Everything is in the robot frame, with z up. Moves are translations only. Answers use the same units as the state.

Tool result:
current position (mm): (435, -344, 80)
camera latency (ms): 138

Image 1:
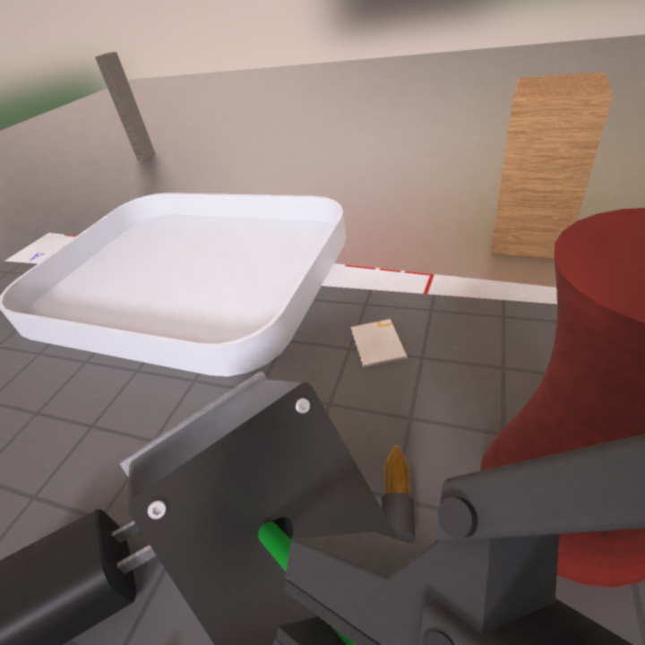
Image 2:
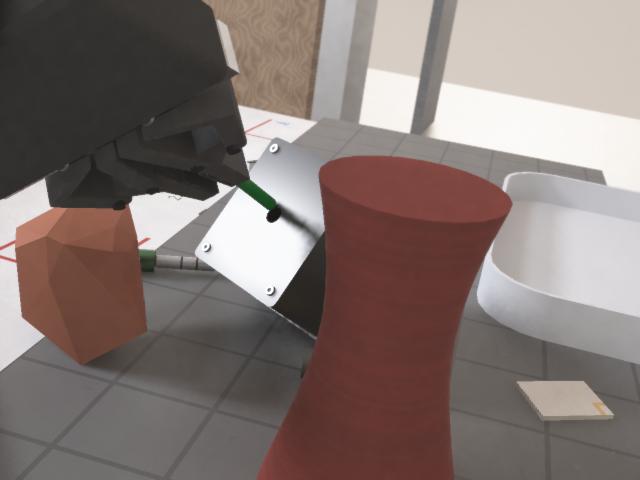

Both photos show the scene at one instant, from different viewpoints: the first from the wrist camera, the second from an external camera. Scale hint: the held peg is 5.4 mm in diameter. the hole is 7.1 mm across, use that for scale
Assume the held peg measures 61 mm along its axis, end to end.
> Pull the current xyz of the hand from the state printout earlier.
(435, -344, 80)

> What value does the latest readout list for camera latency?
138 ms
